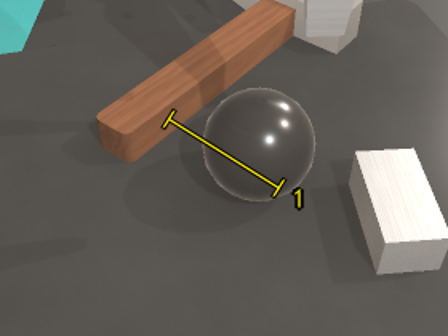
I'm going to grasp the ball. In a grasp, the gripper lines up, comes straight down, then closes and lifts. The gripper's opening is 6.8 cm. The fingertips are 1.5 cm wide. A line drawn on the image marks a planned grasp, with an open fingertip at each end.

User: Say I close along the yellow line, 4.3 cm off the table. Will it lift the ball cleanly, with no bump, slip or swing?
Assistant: No.
